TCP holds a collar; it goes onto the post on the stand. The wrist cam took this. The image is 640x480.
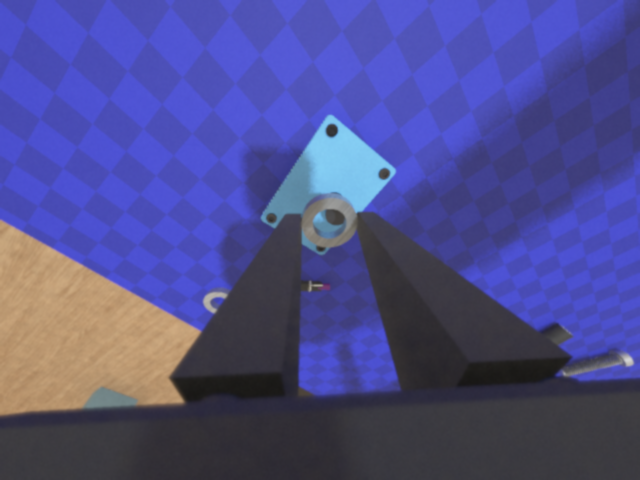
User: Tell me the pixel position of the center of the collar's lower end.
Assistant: (328, 218)

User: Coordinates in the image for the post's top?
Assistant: (337, 214)

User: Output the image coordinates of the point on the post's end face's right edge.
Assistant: (349, 212)

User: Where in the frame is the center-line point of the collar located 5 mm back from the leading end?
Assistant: (329, 223)

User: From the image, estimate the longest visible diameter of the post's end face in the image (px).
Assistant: 24

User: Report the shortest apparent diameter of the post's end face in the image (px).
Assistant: 22

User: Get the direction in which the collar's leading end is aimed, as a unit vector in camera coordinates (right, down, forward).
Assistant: [-0.05, -0.55, 0.83]

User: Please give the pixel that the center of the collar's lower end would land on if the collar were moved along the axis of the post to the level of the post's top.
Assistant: (326, 203)

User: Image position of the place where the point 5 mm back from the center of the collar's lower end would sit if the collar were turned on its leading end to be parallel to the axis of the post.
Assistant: (329, 223)

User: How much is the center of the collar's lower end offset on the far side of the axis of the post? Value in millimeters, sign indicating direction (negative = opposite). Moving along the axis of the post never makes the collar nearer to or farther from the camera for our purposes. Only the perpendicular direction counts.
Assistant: -8

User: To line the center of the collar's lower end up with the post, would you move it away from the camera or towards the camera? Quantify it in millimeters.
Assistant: 8 mm away

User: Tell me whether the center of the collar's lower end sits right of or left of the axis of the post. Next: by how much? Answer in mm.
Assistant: 4 mm left
